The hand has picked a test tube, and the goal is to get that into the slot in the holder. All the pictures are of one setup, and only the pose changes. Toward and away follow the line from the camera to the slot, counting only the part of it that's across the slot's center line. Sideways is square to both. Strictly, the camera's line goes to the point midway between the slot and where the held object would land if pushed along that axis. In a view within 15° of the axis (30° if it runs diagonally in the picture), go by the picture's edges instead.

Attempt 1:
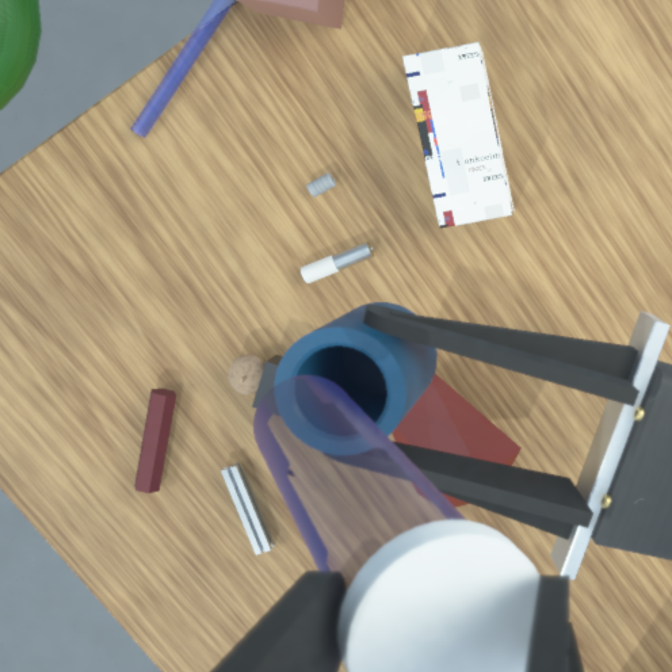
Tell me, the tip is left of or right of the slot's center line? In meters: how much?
left, 0.0041 m
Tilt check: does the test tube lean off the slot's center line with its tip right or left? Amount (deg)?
left, 27°
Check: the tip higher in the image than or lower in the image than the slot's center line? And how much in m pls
lower, 0.0036 m
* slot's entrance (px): [339, 392]

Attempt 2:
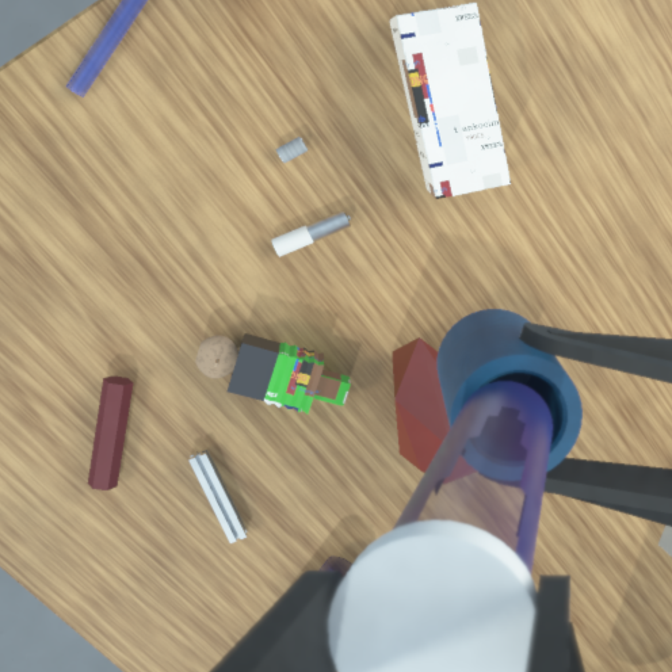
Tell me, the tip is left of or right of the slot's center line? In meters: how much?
left, 0.0040 m
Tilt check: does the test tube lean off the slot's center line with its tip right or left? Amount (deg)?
right, 10°
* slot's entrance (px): [517, 419]

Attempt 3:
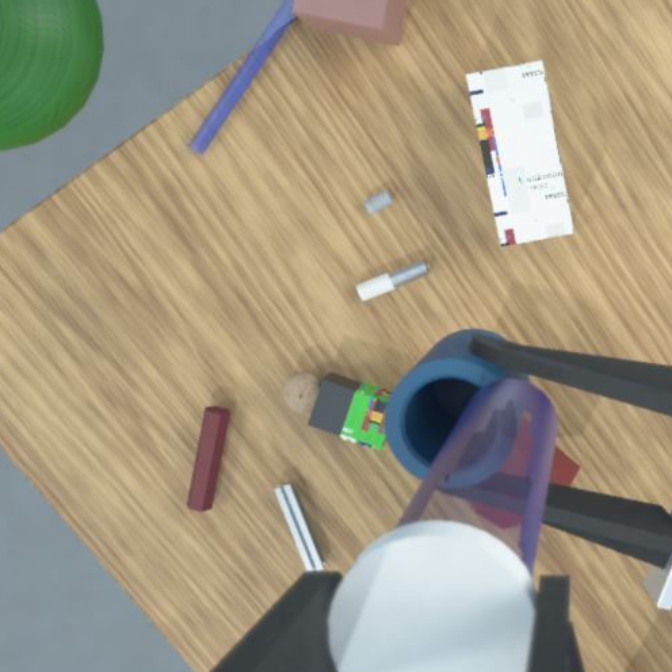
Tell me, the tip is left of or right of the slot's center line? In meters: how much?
right, 0.0166 m
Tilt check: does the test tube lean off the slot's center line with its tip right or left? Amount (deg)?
right, 1°
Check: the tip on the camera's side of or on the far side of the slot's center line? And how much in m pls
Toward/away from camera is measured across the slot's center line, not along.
camera's side, 0.0094 m
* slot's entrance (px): [450, 424]

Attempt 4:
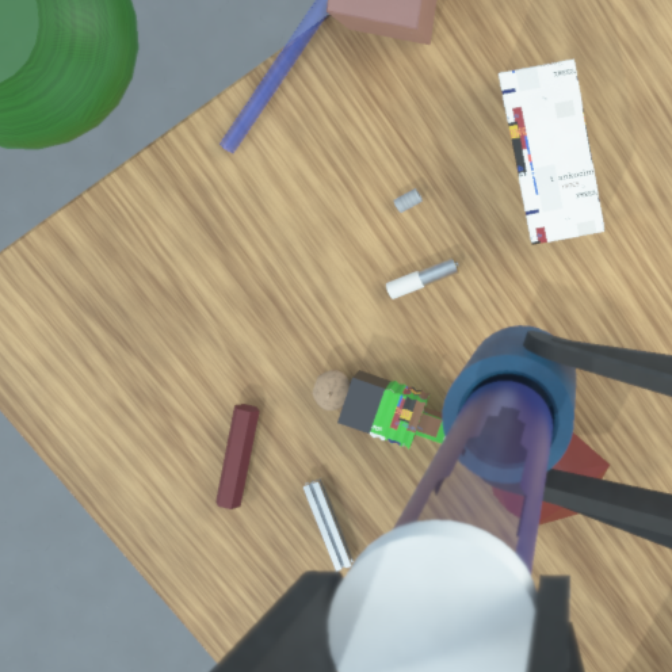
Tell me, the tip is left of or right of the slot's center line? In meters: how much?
0.0000 m
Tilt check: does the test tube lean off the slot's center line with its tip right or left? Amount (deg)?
0°
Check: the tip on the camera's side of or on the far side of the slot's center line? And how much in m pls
0.0000 m
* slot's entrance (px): [508, 420]

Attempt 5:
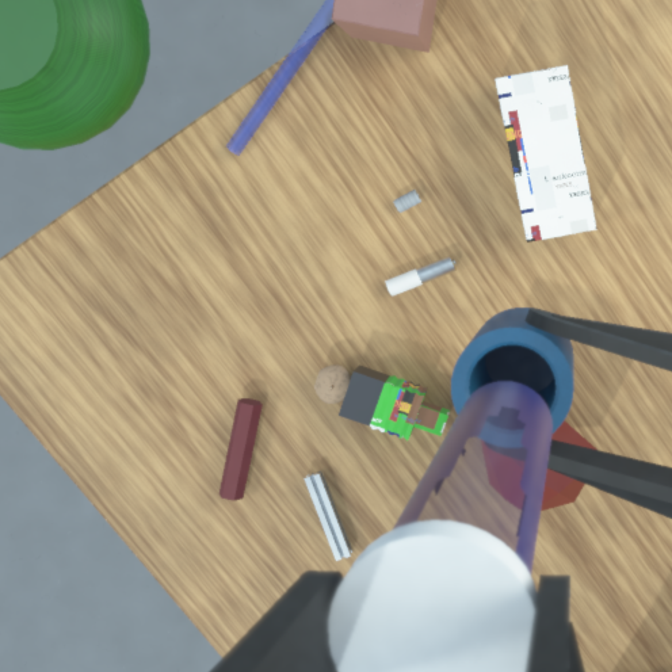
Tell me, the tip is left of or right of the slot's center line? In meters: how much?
0.0000 m
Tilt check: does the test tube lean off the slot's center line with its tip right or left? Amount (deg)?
right, 1°
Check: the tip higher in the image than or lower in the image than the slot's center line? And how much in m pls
lower, 0.0055 m
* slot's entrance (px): [512, 388]

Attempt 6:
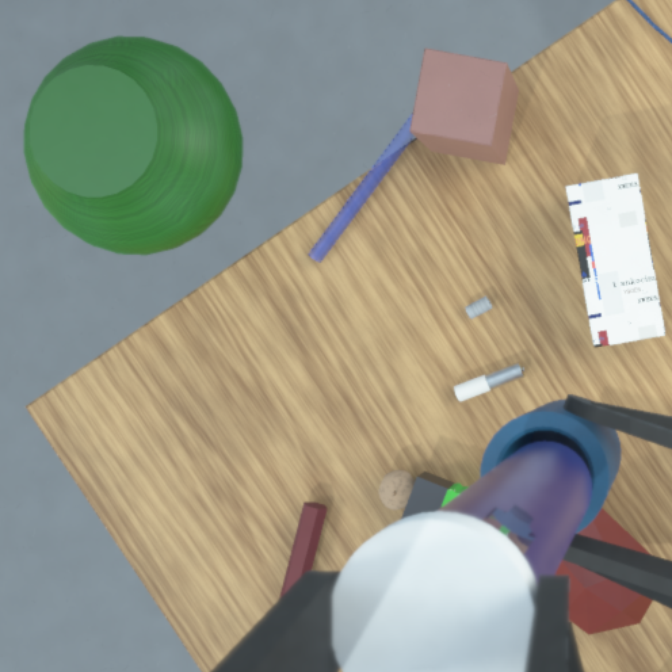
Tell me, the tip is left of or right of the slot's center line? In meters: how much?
right, 0.0020 m
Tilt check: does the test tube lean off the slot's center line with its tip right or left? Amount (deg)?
0°
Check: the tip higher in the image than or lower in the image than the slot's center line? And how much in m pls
lower, 0.0018 m
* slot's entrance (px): [544, 476]

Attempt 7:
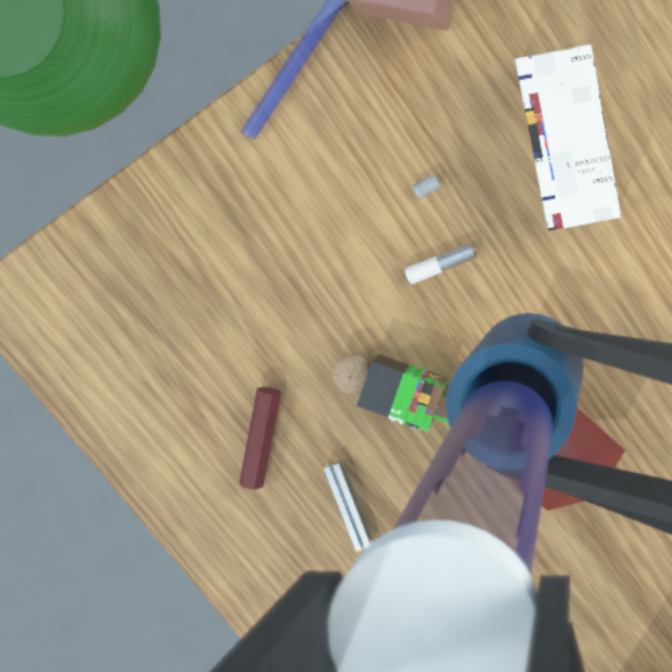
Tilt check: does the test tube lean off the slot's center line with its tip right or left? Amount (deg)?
left, 1°
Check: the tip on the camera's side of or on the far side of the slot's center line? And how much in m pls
far side, 0.0025 m
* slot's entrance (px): [510, 407]

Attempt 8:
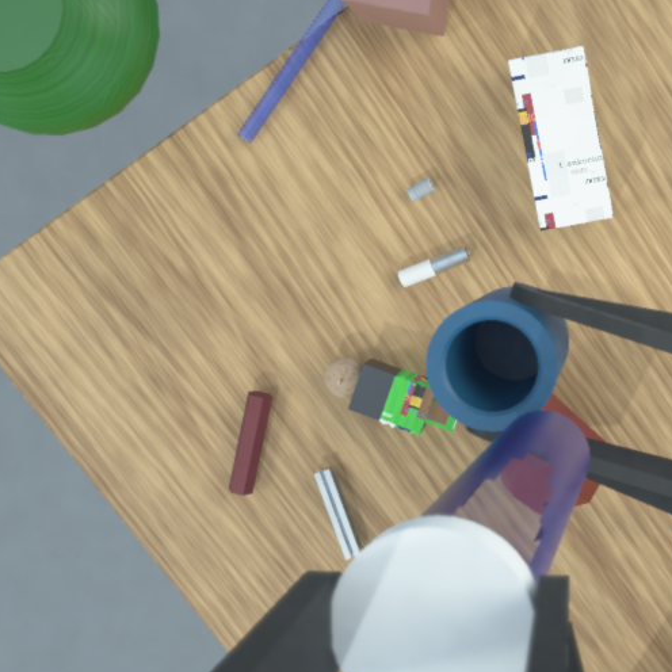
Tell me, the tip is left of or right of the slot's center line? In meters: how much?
right, 0.0169 m
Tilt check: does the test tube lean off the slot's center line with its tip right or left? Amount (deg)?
right, 3°
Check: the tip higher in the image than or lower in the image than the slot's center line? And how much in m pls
lower, 0.0254 m
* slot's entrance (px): [491, 366]
